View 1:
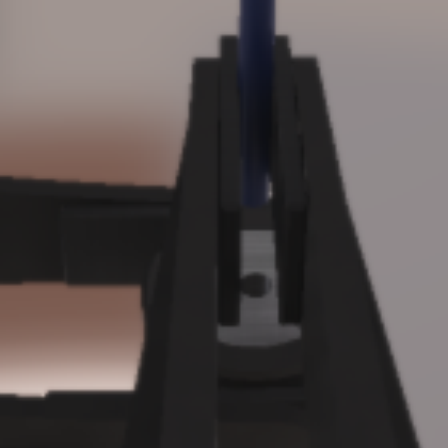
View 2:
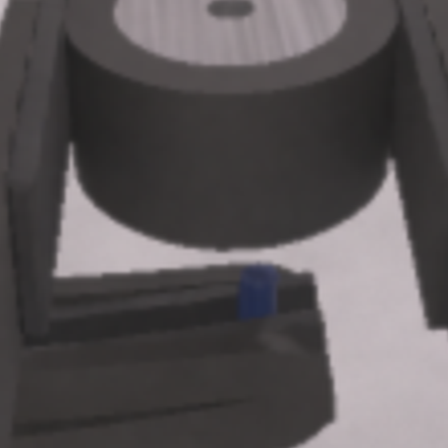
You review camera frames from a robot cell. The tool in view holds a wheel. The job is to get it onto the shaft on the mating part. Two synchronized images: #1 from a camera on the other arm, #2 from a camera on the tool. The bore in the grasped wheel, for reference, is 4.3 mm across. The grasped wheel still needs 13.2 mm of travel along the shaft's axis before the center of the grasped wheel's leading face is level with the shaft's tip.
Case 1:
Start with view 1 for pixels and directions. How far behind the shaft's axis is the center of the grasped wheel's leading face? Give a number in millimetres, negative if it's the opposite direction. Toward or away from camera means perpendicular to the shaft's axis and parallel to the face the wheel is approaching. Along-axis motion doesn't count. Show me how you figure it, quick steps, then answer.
View 1: leading end at (255, 285), shaft at (253, 199)
View 2: leading end at (231, 161), shaft at (259, 270)
Let g be the gap along the axis, d the offset away from view 1's camera, and s the offset to the right in view 1
s ≈ 0.6 mm
In view 1 it looks 11.2 mm out along the axis: 0.7 g - 0.72 d = 11.2
In view 2 it looks -2.8 mm across the axis (right is positive): 0.99 d - 0.16 s = -2.8
Solving: g = 13.2 mm, d = -2.7 mm
Answer: -2.7

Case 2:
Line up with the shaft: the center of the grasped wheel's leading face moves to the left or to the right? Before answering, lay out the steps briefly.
Leading end at (255, 285), shaft at (253, 199)
Gap along the axis ≈ 13.2 mm
Pushed straight on, it lands at (257, 215)
Its miss has a component of 5.2 px to the right
Scale that way ≈ 8.34 px/mm
Offset = 5.2 / 8.34 = 0.6 mm
Answer: Left

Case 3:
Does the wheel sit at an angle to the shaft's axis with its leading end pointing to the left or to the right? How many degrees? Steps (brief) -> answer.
Leading end at (255, 285)
10 mm back along its center line: (256, 331)
If it were straight, that would be at (254, 331)
The difference has a component of 1.9 px to the right
At about 7.51 px/mm, that's 1.9 / 7.51 = 0.3 mm
Its back end leans asin(0.3 / 10) = 2° that way, so its leading end points to the left
Answer: Left, 2 degrees
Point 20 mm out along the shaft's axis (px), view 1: (250, 300)
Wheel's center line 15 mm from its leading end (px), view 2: (230, 22)
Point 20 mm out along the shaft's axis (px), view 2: (263, 103)
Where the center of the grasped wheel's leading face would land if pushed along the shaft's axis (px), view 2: (230, 268)
